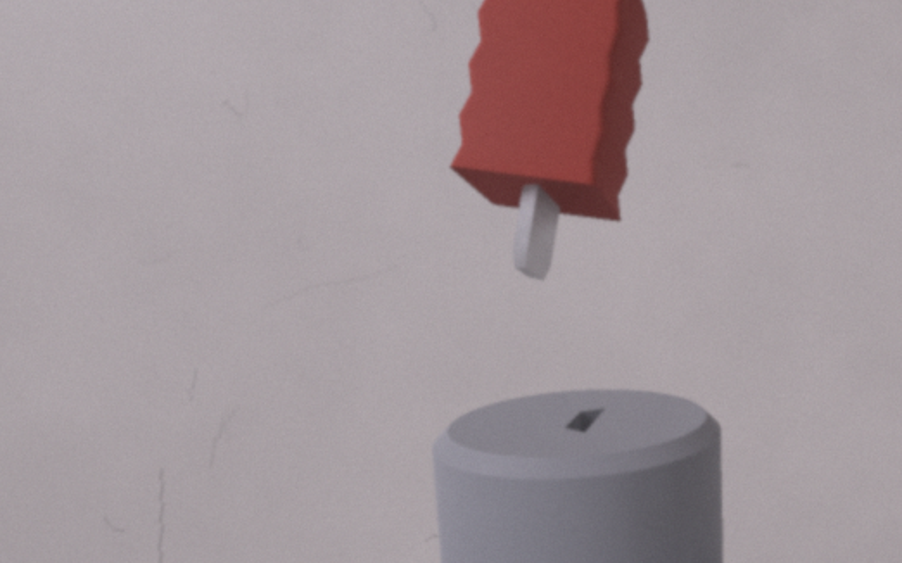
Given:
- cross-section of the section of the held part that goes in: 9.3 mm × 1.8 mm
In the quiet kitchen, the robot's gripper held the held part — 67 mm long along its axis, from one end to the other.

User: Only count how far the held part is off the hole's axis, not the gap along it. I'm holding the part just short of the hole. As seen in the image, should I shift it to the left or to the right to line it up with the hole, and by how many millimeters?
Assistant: To the right, 5.3 mm
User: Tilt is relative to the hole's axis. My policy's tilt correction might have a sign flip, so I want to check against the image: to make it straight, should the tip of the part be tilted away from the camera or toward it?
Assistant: The tip should be tilted away from the camera.
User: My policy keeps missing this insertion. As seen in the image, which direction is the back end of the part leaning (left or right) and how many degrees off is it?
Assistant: Right, 11.7 degrees
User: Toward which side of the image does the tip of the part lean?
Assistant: Left
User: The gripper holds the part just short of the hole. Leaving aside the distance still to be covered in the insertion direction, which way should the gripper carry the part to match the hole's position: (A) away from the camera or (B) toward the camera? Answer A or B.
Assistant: A
